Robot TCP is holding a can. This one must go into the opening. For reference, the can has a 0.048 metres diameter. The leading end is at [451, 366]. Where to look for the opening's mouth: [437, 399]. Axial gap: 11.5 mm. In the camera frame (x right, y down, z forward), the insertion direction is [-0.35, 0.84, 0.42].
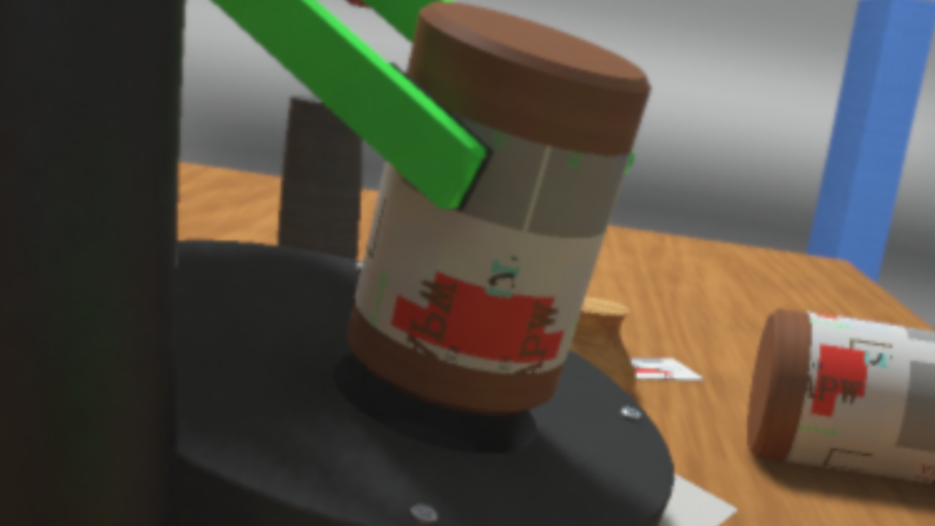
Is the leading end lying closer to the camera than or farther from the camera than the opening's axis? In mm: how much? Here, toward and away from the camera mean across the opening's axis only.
6.4 mm closer
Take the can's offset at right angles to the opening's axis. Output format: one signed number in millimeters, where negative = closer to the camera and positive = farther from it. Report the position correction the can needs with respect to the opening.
6.4
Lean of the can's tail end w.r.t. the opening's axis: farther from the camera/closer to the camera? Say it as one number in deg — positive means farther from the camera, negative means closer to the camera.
-1.3
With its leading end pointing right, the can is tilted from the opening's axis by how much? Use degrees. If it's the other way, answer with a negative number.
2.7
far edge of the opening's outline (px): [449, 362]
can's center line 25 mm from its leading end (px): [479, 264]
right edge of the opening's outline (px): [536, 432]
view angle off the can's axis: 66.8°
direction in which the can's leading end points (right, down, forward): [-0.31, 0.84, 0.44]
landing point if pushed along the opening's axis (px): [437, 410]
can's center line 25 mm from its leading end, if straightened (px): [485, 265]
